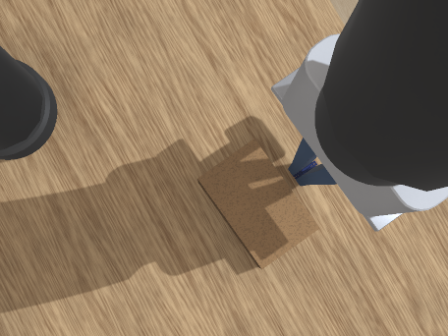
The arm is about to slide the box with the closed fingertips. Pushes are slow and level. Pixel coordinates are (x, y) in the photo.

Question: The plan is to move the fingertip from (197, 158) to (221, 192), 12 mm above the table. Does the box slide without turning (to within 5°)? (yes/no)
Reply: no
